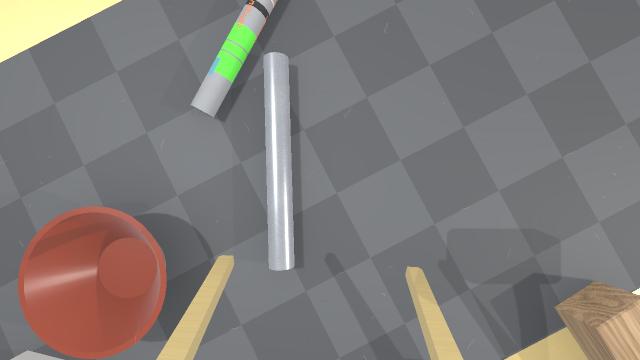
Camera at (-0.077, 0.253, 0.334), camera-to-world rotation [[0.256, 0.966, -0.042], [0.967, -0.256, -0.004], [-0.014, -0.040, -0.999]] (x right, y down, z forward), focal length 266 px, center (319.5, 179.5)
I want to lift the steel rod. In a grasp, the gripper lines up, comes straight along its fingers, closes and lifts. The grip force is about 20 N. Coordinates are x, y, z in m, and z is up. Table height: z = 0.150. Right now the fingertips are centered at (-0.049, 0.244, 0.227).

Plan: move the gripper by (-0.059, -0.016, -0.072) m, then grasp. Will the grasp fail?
No
